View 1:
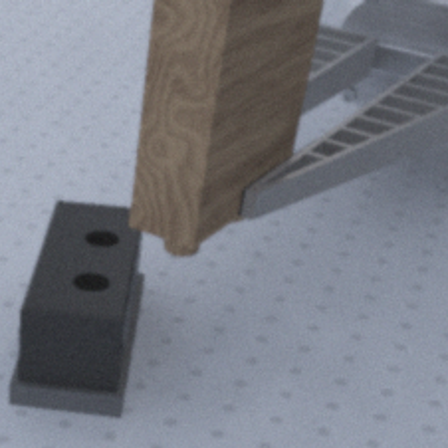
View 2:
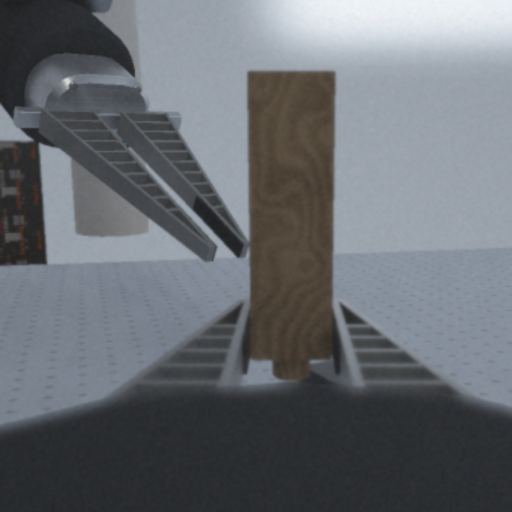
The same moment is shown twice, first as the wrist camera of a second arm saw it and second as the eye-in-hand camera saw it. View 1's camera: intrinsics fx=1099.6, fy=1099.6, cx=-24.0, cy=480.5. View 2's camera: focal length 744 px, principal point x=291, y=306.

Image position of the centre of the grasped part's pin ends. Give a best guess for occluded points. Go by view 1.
x=206, y=232
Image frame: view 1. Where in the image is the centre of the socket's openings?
x=96, y=259
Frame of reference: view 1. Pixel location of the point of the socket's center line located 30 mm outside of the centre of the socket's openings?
x=105, y=151
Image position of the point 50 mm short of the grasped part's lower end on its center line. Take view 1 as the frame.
x=238, y=30
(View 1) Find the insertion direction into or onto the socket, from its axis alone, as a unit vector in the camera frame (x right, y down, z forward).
[0.00, 0.77, 0.64]
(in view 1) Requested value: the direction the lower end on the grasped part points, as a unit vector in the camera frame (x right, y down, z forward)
[-0.01, 0.77, 0.64]
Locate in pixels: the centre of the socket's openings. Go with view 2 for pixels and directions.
x=379, y=386
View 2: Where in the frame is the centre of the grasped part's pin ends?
x=291, y=361
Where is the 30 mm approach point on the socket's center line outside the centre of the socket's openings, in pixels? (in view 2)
x=383, y=279
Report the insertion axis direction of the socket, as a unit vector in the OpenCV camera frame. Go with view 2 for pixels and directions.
[-0.01, 0.97, 0.22]
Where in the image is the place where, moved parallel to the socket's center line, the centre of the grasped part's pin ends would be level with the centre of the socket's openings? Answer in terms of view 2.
x=291, y=402
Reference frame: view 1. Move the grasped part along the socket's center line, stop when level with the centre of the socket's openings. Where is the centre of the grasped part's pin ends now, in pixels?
x=200, y=271
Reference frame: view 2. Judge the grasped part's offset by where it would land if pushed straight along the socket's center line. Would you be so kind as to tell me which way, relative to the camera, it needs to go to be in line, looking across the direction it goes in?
Away from the camera
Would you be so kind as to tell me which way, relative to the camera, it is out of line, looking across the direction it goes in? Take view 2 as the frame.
Toward the camera
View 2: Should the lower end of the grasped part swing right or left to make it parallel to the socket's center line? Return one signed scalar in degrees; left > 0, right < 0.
0.4
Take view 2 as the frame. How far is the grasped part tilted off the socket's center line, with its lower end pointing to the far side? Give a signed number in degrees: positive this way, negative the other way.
0.2
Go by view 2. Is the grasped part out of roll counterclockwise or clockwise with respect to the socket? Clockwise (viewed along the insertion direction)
Clockwise
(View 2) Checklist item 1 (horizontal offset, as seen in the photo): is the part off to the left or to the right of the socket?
Left
